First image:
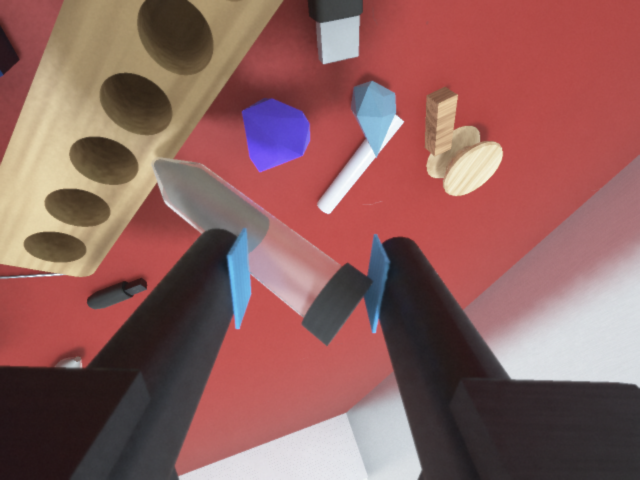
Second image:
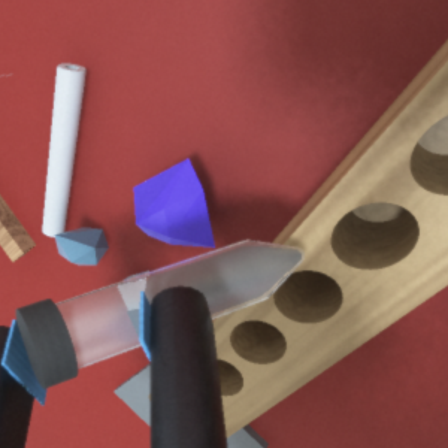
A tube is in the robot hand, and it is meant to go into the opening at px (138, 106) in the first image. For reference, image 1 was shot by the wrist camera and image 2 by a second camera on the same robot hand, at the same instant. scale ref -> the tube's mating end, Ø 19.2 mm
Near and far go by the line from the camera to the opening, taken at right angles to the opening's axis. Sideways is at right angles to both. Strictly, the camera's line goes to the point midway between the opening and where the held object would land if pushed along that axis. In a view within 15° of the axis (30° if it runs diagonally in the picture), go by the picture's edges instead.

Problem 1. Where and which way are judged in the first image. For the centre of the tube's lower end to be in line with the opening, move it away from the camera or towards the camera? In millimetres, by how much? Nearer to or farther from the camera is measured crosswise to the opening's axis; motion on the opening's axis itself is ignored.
17 mm towards

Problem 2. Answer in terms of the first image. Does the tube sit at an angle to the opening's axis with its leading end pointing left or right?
Left

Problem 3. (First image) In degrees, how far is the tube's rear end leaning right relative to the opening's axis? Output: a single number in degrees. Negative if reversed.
34

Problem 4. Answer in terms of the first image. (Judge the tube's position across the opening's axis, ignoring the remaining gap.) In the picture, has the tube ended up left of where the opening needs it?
No
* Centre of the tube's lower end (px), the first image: (157, 163)
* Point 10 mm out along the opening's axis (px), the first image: (135, 119)
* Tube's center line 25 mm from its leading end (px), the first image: (202, 197)
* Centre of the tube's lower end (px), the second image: (298, 254)
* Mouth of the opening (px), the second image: (306, 297)
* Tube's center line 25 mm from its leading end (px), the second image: (230, 278)
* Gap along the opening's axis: 6 mm
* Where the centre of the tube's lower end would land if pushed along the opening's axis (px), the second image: (302, 247)
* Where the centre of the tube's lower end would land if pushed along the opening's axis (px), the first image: (158, 154)

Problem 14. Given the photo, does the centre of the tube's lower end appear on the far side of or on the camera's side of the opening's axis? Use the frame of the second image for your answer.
Camera's side

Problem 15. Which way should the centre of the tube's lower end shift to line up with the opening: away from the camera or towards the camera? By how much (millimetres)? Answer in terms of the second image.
17 mm away

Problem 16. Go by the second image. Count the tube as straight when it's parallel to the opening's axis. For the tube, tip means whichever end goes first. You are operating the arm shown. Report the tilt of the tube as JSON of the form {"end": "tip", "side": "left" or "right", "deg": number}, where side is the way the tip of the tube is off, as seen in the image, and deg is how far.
{"end": "tip", "side": "right", "deg": 34}
